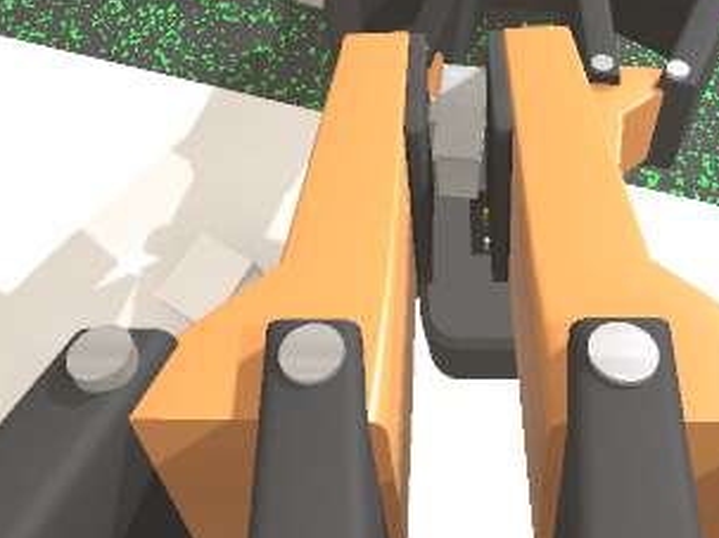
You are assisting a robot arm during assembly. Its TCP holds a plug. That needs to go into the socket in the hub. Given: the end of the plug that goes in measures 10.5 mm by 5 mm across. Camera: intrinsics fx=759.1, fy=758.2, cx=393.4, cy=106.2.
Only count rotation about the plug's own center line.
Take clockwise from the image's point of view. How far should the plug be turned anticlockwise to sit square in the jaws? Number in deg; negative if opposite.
7.7
